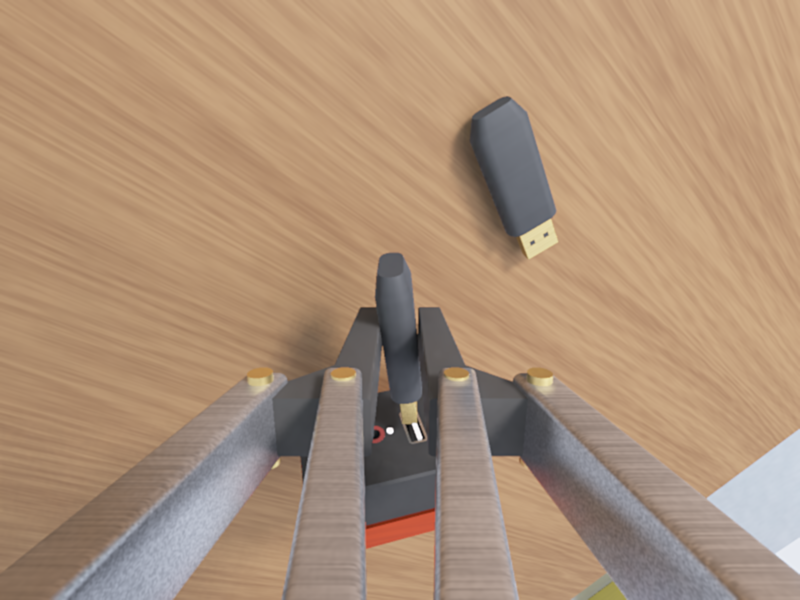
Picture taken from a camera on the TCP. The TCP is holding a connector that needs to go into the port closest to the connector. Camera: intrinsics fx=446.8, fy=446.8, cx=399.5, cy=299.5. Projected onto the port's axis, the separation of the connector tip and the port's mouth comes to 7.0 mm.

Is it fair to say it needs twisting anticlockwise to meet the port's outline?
Yes

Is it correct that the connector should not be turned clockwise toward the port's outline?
Yes

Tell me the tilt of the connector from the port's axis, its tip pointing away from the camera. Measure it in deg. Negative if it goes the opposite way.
+2.5

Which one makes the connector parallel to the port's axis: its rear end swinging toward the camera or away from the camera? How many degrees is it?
Away, 2.5°
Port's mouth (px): x=413, y=426
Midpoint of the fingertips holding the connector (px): x=400, y=326
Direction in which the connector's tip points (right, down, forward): [0.10, 0.81, 0.58]
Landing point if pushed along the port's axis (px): x=409, y=424
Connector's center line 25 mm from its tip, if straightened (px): x=409, y=347
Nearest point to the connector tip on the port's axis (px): x=413, y=410
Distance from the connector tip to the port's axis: 1 mm
